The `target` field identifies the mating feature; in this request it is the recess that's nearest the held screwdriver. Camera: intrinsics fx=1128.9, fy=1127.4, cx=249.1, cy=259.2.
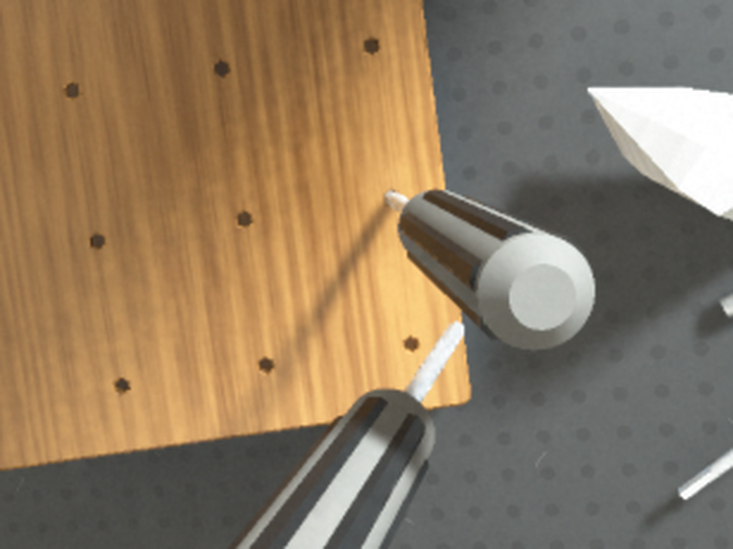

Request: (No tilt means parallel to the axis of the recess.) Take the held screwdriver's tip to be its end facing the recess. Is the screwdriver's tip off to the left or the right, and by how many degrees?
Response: The right, 18°

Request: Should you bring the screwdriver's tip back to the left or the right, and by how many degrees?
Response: The left, 18°

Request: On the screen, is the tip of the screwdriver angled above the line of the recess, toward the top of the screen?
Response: Yes

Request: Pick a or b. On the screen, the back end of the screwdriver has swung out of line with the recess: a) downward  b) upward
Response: a

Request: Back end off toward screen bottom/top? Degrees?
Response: Toward screen bottom, 2°

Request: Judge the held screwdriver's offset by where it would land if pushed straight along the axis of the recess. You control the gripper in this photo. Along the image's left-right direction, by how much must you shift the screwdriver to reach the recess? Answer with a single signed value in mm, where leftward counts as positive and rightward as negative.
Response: +4.0 mm

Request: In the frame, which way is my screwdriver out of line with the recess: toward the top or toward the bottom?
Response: top

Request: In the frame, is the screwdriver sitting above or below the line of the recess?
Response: Above
